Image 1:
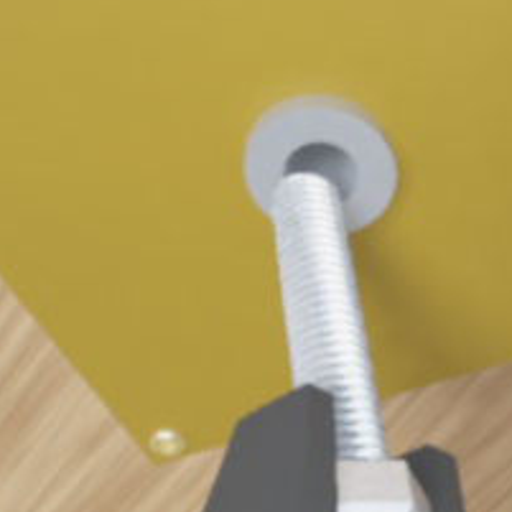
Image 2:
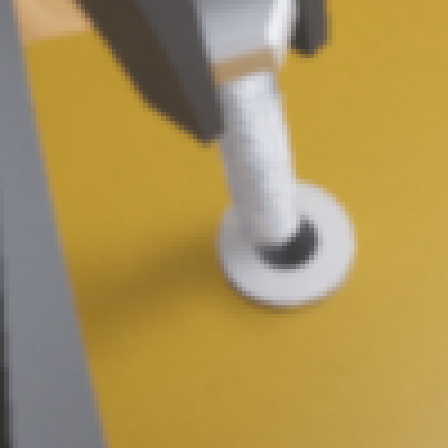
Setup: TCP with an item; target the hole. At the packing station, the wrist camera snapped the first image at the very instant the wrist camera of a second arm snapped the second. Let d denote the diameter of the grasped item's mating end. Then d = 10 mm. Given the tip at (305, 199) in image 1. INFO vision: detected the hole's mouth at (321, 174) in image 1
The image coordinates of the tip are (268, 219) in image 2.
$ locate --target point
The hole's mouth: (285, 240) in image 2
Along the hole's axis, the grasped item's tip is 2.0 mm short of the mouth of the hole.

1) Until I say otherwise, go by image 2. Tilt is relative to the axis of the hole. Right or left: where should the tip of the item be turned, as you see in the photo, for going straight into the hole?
left

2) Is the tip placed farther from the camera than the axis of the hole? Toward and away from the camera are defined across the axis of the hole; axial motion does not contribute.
yes

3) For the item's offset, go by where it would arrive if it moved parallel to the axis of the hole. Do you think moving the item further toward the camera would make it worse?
No

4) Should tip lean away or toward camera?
toward
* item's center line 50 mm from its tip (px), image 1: (346, 458)
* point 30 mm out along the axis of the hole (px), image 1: (325, 301)
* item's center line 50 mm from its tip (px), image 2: (235, 57)
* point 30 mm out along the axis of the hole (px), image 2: (285, 138)
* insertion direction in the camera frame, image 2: [0.03, 0.66, 0.75]
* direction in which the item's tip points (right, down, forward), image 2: [0.11, 0.60, 0.79]
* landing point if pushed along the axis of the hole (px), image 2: (268, 225)
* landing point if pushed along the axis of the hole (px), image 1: (305, 191)
